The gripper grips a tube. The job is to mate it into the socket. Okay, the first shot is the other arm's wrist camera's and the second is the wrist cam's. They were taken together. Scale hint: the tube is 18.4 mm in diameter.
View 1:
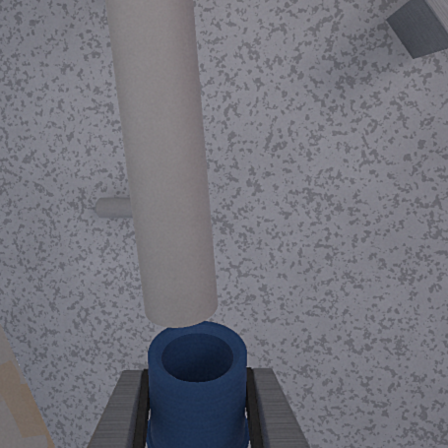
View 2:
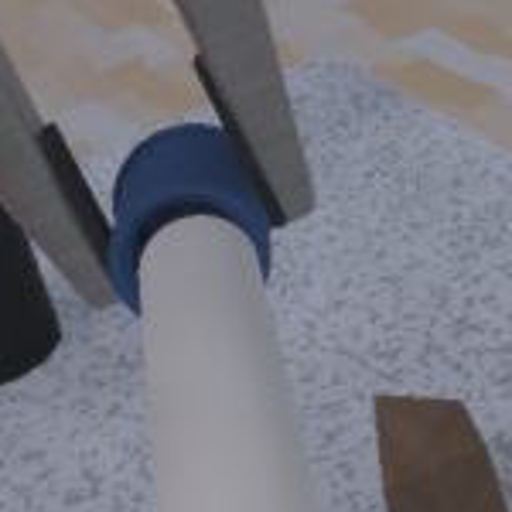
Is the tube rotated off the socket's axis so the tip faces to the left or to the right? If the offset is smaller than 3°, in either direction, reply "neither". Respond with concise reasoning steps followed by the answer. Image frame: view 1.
Tip at (181, 305)
50 mm back along its center line: (160, 106)
If it were straight, that would be at (178, 107)
The difference has a component of 17.9 px to the left
At about 4.54 px/mm, that's 17.9 / 4.54 = 3.9 mm
Its back end leans asin(3.9 / 50) = 4° that way, so its tip points to the right
Answer: right
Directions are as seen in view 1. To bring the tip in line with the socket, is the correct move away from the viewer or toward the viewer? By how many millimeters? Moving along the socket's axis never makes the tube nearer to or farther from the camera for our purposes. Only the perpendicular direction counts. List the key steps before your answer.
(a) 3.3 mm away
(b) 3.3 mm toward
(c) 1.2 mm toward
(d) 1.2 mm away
View 1: tip at (181, 305), socket at (197, 350)
View 2: tip at (199, 271), socket at (190, 259)
Let g be the gap along the axis, d the offset away from view 1's camera, and s the offset to the right in view 1
s ≈ -4.0 mm
In view 1 it looks 10.5 mm out along the axis: 0.78 g + 0.63 d + 0.01 s = 10.5
In view 2 it looks 1.6 mm across the axis (right is positive): 0.54 d - 0.84 s = 1.6
Solving: g = 16.1 mm, d = -3.3 mm
Answer: a
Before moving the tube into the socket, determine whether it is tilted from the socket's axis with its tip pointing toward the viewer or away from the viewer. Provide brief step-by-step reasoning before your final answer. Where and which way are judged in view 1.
If it were straight, the tube would be seen about 56° from end-on
It's seen about 59° from end-on
Its back end leans 59 - 56 = 3° away from the viewer, so its tip points toward the viewer
Answer: toward
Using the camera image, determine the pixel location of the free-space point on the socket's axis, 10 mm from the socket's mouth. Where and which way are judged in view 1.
(197, 318)
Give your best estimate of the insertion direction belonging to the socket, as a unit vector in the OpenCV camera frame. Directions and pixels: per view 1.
[0.00, 0.96, 0.29]
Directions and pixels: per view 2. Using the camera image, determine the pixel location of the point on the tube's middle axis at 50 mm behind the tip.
(224, 431)
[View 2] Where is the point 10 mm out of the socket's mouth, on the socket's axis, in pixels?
(187, 284)
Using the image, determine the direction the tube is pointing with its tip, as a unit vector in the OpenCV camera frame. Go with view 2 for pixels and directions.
[-0.17, -0.28, 0.95]
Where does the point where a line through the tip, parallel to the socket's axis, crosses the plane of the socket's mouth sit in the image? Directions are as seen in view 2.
(202, 232)
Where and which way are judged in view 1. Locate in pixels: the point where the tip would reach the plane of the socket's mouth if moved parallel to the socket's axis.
(182, 360)
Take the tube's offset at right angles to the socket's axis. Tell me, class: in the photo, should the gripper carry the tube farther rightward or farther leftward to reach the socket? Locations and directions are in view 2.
It should carry it farther leftward.
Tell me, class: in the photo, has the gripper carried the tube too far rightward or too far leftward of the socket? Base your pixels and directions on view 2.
It has carried it too far rightward.
